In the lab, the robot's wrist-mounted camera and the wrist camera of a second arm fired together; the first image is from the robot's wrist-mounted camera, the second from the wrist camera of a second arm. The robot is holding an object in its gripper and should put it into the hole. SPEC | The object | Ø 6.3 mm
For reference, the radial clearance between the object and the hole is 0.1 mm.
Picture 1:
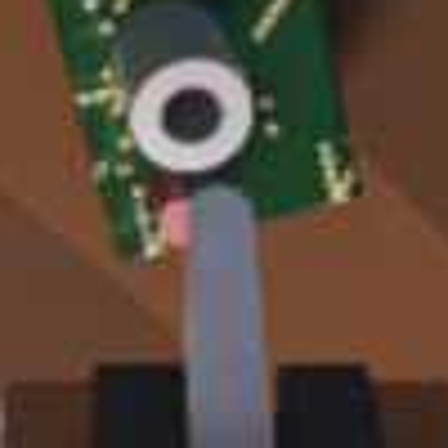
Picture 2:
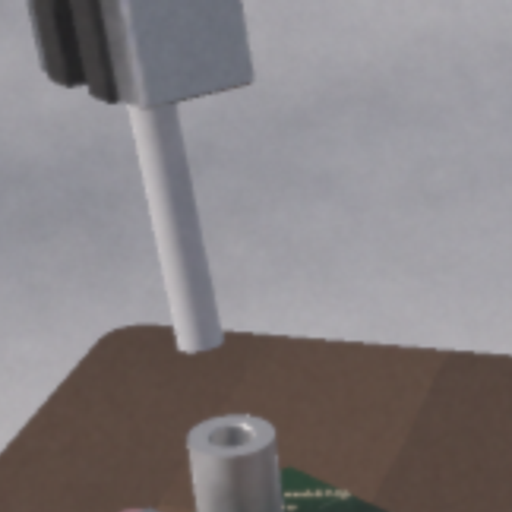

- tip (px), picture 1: [218, 215]
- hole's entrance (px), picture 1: [192, 116]
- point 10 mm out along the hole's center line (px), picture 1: [209, 163]
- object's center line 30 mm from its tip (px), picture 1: [228, 421]
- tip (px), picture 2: [201, 344]
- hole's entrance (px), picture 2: [231, 435]
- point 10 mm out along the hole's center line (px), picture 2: [223, 371]
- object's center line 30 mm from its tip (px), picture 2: [156, 123]
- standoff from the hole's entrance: 14.9 mm
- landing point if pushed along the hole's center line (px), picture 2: [213, 441]
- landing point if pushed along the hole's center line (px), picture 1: [191, 141]
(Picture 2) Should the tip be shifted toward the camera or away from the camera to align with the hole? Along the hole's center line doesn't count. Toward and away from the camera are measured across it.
away
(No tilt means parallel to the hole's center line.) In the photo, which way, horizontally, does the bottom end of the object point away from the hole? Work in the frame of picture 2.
Right
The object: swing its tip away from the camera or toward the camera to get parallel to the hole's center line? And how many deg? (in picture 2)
away, 8 deg
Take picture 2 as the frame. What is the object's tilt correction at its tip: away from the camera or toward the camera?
The tip needs 8° away from the camera.
